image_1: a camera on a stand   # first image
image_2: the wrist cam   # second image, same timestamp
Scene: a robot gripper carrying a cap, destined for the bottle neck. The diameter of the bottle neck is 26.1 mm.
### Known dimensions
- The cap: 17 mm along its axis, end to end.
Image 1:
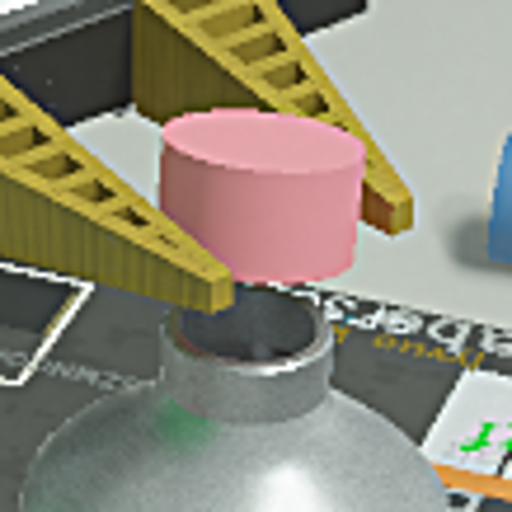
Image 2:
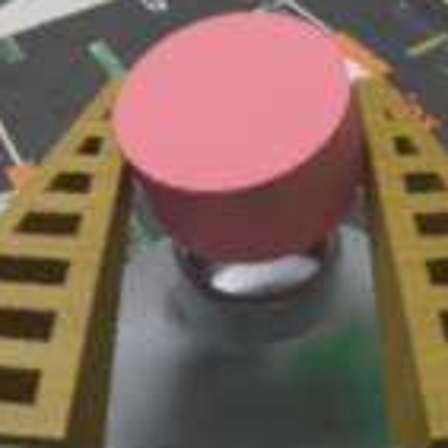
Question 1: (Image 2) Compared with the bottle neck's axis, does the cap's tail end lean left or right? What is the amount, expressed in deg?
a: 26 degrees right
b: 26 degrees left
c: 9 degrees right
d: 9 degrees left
d

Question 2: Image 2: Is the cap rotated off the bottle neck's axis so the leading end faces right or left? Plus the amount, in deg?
right, 9 degrees

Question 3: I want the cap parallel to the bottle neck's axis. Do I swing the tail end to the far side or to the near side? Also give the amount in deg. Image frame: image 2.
far side, 7 degrees

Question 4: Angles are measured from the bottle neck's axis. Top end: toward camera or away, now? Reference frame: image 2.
toward
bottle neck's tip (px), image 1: [248, 325]
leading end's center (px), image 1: [253, 251]
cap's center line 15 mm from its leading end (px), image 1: [262, 154]
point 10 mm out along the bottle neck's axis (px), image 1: [252, 267]
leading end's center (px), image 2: [255, 174]
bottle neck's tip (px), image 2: [256, 239]
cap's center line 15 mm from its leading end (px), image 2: [233, 103]
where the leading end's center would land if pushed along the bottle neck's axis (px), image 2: [259, 235]
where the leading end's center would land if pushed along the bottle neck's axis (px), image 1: [248, 328]
